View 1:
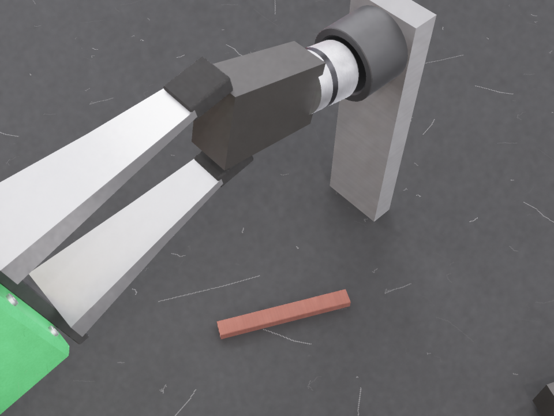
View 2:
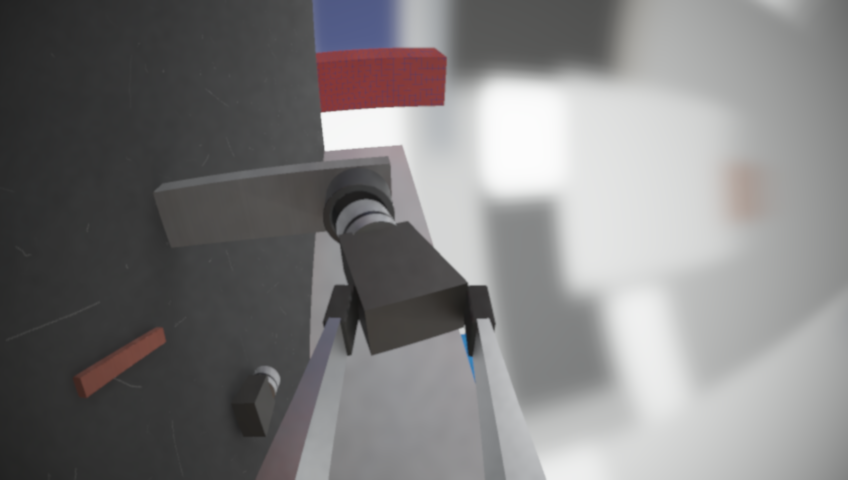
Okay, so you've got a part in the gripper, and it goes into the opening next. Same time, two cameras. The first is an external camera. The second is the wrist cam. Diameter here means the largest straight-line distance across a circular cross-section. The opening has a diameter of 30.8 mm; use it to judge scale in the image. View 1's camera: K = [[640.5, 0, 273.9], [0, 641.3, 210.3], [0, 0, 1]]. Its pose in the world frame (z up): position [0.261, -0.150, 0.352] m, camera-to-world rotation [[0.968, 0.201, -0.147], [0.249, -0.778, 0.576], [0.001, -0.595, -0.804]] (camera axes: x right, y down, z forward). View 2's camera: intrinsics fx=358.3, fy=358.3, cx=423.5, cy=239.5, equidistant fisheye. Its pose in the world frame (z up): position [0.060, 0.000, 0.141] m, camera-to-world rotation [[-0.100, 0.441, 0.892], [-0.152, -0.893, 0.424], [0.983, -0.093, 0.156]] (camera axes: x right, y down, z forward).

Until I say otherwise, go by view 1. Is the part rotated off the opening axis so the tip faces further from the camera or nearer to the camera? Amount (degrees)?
further, 10°
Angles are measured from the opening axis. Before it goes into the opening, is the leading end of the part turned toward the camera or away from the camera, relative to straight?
away
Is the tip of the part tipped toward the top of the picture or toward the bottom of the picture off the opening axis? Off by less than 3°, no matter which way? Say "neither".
down
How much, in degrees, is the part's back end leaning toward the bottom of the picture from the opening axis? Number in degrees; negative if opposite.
-7
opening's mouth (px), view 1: (341, 65)
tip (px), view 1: (336, 69)
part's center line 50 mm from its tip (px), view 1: (262, 99)
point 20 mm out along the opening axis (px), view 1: (313, 84)
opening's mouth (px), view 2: (359, 217)
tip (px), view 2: (362, 224)
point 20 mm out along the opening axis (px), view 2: (360, 236)
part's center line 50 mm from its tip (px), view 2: (392, 275)
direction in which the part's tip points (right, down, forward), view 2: [-0.39, -0.48, 0.79]
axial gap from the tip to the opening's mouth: 5.2 mm
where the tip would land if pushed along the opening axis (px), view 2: (362, 219)
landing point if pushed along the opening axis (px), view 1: (343, 64)
